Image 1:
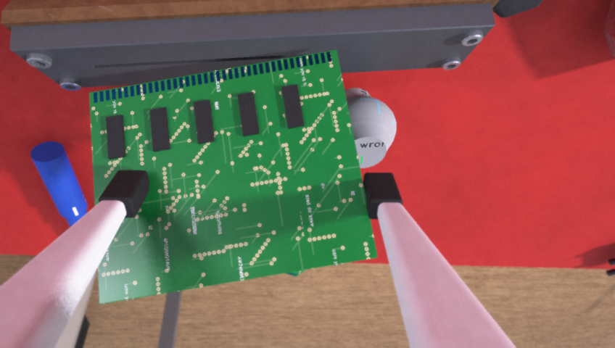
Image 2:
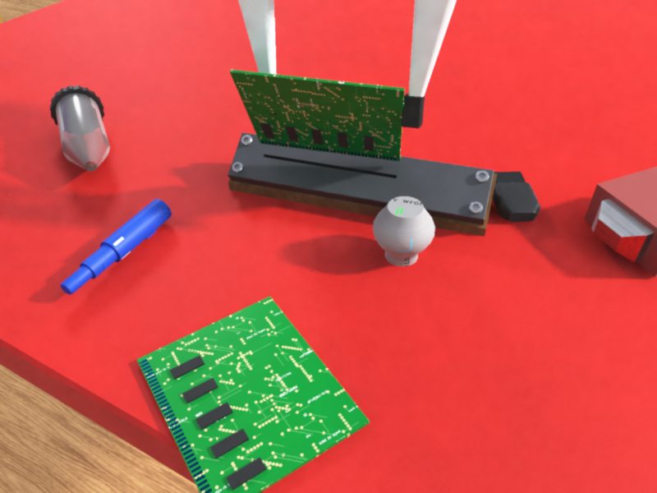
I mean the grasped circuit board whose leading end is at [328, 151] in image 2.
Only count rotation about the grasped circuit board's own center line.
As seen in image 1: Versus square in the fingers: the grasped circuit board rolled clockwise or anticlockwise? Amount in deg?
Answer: Anticlockwise, 4°

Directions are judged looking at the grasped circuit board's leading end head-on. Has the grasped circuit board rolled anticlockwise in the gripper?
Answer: No

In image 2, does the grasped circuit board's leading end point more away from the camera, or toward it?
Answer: Away

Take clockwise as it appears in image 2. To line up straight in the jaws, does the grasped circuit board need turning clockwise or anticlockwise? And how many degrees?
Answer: Clockwise, 4°

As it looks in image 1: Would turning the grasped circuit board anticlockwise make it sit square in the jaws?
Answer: No
